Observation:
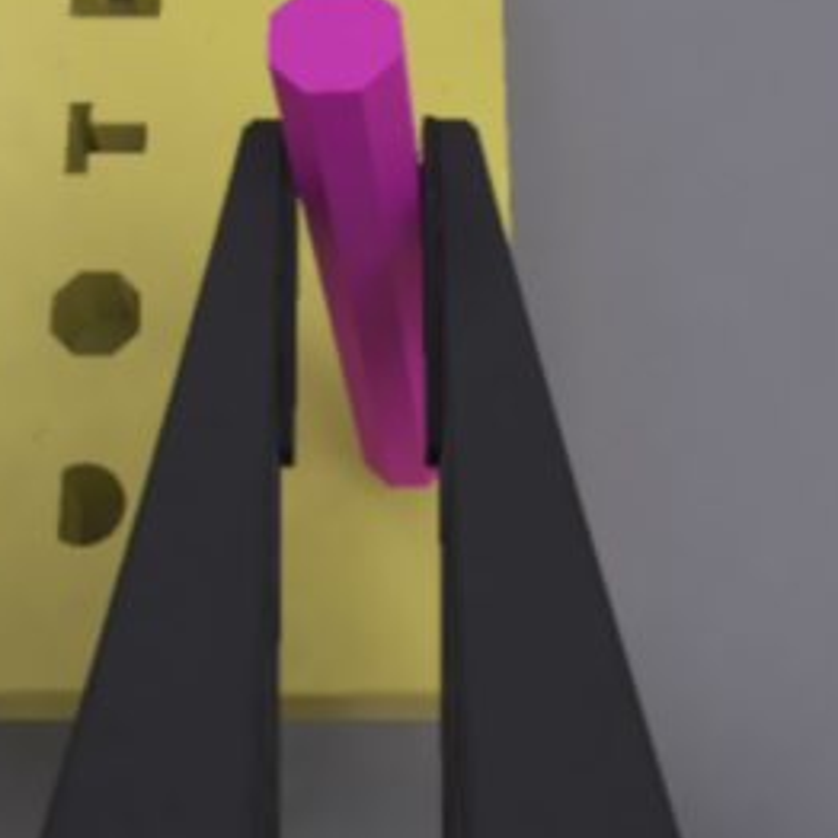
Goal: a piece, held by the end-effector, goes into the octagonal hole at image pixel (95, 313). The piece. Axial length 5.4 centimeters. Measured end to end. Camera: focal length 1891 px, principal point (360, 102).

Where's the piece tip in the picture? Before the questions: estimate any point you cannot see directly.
(408, 445)
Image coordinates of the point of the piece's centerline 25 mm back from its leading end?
(381, 296)
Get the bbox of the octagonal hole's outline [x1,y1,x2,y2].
[50, 271, 140, 356]
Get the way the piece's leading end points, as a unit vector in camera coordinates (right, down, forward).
[0.09, 0.53, 0.84]
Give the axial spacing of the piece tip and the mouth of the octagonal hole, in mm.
2.5
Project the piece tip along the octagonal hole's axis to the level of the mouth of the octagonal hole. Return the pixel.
(408, 454)
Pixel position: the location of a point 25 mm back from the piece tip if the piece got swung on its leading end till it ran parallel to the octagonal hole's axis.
(418, 338)
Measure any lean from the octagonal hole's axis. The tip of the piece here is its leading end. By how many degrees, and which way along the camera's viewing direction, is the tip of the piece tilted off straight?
7° toward the camera
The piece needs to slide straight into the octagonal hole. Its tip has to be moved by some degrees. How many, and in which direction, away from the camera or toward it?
7 degrees, away from the camera.
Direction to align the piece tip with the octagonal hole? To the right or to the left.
Left
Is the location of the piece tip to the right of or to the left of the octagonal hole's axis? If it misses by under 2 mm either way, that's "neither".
Right
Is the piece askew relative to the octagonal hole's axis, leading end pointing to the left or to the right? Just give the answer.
Right
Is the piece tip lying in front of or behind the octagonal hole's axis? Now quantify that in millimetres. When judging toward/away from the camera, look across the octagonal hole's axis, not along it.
15.7 mm in front
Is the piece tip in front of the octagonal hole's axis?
Yes
